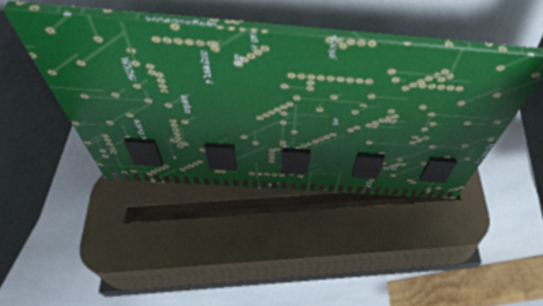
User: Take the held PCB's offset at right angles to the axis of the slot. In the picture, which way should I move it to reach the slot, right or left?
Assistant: right

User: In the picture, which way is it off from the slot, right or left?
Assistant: left

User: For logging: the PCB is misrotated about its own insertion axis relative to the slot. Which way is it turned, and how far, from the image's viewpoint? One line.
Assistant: clockwise 5 degrees

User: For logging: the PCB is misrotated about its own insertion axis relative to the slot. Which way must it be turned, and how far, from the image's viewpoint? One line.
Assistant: counterclockwise 5 degrees

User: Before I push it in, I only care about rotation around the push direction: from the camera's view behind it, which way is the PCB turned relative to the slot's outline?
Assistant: Clockwise

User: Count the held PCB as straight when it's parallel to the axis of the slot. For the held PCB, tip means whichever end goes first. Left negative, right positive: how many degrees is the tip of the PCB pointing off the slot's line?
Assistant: -6°

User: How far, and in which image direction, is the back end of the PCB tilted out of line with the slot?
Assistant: 6° to the right

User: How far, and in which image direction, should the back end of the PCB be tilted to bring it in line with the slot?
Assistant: 6° to the left
